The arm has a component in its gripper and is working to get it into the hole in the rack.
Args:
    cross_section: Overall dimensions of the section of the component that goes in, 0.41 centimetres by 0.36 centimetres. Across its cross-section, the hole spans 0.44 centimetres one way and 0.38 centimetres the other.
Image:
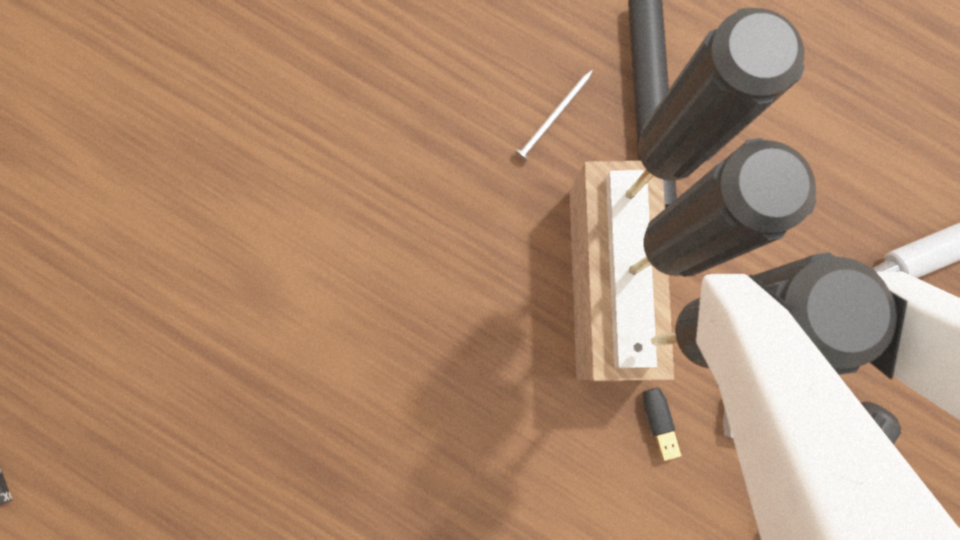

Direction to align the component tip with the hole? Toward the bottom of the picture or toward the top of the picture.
down
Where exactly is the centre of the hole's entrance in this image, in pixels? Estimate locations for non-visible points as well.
[638, 347]
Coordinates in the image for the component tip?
[655, 341]
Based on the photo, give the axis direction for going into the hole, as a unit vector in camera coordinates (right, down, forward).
[-0.01, 0.14, 0.99]
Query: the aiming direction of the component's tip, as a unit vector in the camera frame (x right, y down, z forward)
[-0.01, 0.14, 0.99]
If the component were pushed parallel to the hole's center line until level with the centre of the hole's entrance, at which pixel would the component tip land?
[646, 342]
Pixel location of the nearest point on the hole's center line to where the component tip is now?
[646, 346]
